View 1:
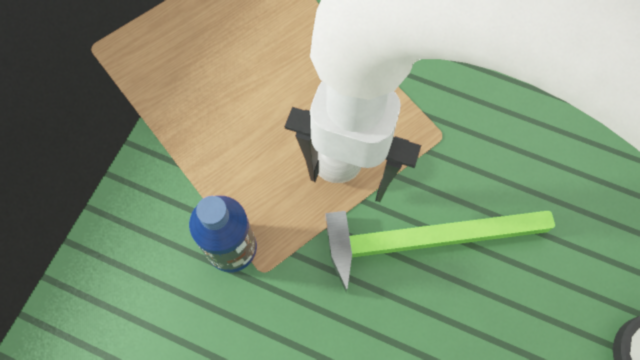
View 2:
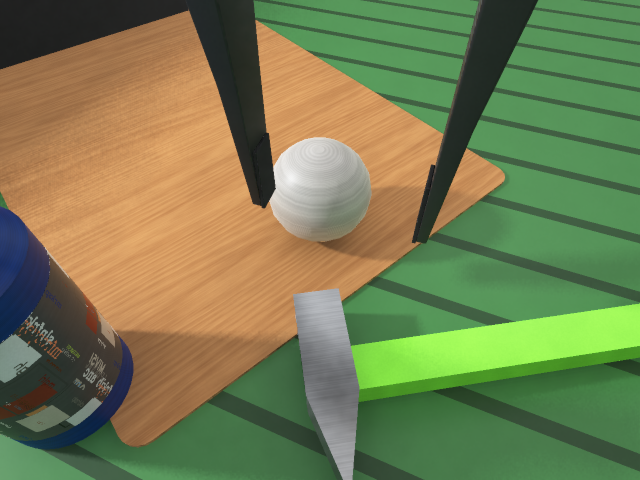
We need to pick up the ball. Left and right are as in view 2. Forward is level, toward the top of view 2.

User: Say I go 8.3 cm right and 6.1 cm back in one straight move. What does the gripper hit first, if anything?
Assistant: Nothing
